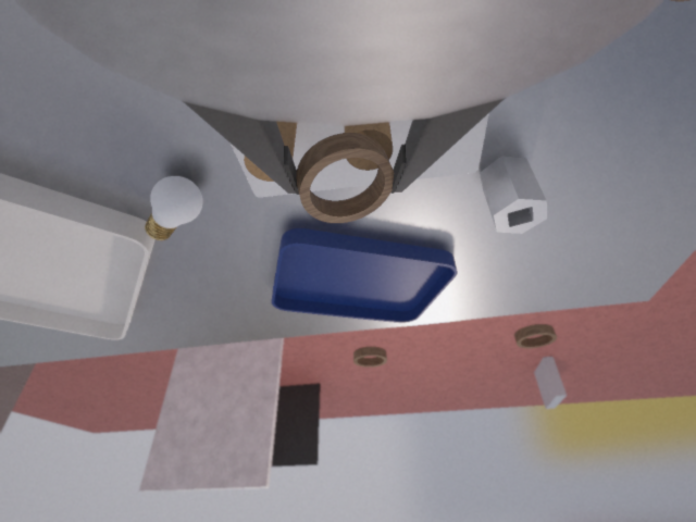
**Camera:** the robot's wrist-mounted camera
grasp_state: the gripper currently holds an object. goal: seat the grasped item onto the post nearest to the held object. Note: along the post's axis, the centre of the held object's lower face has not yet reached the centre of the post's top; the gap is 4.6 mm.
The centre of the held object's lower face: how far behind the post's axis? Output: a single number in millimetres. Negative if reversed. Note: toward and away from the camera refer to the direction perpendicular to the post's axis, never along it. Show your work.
Leading end at (342, 173), post at (368, 151)
Gap along the axis ≈ 4.6 mm
Pushed straight on, it lands at (342, 166)
Its miss has a component of 13.8 px away from the viewer
Scale that way ≈ 1.86 px/mm
Offset = 13.8 / 1.86 = 7.4 mm
Answer: 7.4
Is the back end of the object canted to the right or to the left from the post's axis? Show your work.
Leading end at (342, 173)
10 mm back along its center line: (347, 188)
If it were straight, that would be at (342, 188)
The difference has a component of 5.2 px to the right
At about 2.36 px/mm, that's 5.2 / 2.36 = 2.2 mm
Its back end leans asin(2.2 / 10) = 13° that way, so its leading end points to the left
Answer: right
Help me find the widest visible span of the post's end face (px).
49 px
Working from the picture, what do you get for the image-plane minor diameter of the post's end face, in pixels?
40 px
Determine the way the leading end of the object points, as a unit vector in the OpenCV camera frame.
[-0.23, -0.79, 0.57]
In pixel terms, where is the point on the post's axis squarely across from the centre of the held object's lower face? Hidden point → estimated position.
(369, 158)
